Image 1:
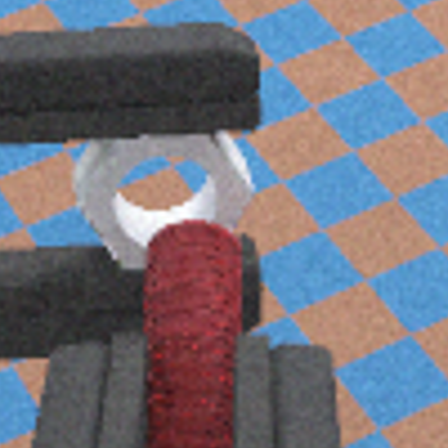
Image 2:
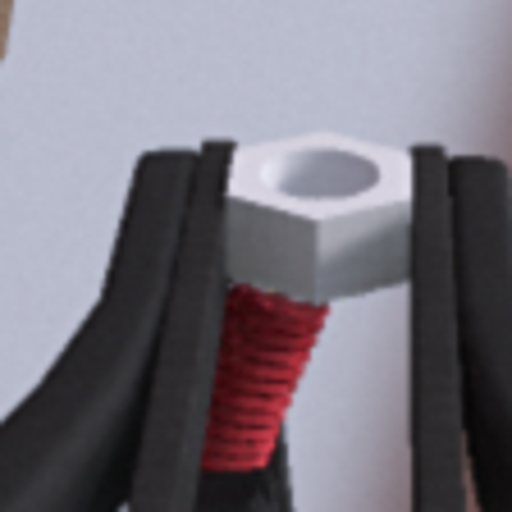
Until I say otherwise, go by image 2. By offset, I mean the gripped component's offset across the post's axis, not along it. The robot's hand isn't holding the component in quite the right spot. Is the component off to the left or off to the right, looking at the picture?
It's off to the right.
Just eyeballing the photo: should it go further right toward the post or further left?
It should go further left.
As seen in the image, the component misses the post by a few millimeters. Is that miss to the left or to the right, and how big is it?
To the right, 1 mm
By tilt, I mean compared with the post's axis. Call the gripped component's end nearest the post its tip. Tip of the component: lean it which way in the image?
Left
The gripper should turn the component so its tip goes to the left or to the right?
So the tip goes to the left.
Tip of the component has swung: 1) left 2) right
2
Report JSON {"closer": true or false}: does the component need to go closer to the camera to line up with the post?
{"closer": false}
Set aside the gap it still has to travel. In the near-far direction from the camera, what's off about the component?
It's too near the camera.
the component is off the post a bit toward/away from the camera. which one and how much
toward, 2 mm
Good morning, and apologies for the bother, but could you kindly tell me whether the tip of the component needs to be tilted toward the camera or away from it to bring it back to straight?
Toward
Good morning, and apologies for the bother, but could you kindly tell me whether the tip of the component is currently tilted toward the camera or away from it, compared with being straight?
Away
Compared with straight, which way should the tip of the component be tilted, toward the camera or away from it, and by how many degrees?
Toward the camera, 9.7°
